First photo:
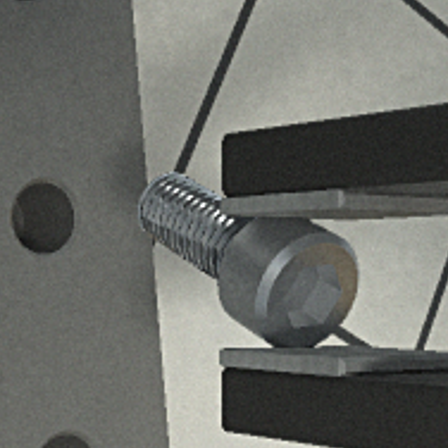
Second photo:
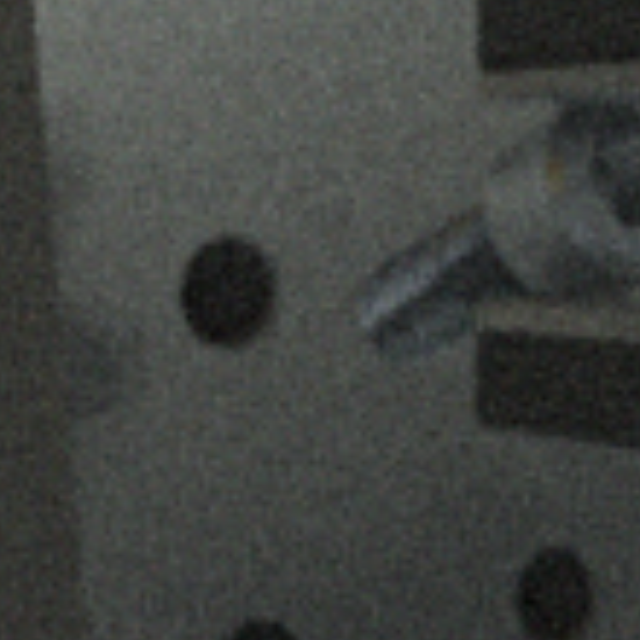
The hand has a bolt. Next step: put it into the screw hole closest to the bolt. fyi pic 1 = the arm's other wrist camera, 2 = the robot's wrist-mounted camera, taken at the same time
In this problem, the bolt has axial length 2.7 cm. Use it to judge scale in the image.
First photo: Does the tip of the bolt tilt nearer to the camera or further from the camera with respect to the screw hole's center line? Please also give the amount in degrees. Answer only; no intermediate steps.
Further, 3°
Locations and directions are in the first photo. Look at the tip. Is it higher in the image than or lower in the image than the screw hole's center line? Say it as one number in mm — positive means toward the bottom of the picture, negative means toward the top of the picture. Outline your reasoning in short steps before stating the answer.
Tip at (165, 204), screw hole at (46, 218)
Gap along the axis ≈ 24.8 mm
Pushed straight in, it lands at (51, 213)
Its miss has a component of 4.7 px toward the top of the picture
Scale that way ≈ 7.96 px/mm
Offset = 4.7 / 7.96 = 0.6 mm
Answer: -0.6
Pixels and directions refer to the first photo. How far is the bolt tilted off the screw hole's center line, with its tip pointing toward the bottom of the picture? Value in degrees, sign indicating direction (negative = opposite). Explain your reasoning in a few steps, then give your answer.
Tip at (165, 204)
20 mm back along its center line: (271, 270)
If it were straight, that would be at (282, 196)
The difference has a component of 73.4 px toward the bottom of the picture
At about 10.1 px/mm, that's 73.4 / 10.1 = 7.3 mm
Its back end leans asin(7.3 / 20) = 21° that way, so its tip points toward the top of the picture
Answer: -21
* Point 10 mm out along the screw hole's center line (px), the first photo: (88, 215)
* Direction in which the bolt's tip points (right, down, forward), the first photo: [-0.48, -0.34, 0.81]
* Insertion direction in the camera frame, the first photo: [-0.53, 0.03, 0.85]
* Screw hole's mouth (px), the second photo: (231, 293)
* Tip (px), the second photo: (397, 316)
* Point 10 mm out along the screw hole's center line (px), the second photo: (296, 298)
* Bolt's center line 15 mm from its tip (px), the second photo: (519, 245)
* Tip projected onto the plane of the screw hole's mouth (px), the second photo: (223, 301)
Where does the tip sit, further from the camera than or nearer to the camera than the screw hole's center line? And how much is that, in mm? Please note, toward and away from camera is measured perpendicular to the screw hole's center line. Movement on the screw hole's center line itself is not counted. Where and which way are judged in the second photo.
Nearer, 0.7 mm
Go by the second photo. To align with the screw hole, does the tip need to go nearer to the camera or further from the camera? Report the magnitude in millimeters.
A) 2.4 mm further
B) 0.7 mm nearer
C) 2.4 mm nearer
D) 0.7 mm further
D
